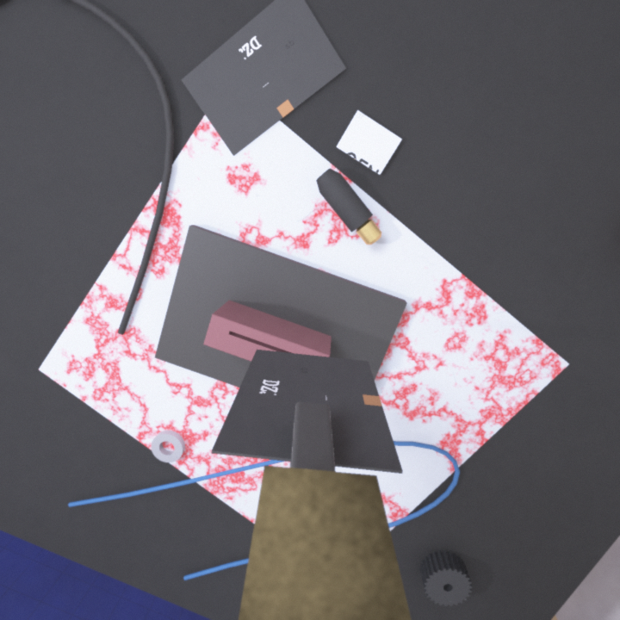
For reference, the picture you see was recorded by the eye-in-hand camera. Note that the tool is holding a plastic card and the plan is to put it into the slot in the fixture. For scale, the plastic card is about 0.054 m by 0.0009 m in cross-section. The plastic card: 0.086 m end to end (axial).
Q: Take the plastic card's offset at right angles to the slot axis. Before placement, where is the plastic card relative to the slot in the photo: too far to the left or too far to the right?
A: It's too far to the right.

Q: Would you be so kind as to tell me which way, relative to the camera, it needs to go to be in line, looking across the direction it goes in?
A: Away from the camera

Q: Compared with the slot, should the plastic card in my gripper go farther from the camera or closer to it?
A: It should go farther from the camera.

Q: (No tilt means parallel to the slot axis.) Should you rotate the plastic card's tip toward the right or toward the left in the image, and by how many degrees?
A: Toward the right, 3°

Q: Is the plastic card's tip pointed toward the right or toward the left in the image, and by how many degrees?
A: Toward the left, 3°

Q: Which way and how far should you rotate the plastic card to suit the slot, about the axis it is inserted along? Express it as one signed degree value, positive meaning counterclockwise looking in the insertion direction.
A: -13°

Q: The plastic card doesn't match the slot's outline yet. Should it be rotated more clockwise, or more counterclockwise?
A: It should be rotated more clockwise.

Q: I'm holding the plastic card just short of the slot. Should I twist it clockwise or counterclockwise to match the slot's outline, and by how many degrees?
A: Clockwise, 13 degrees.
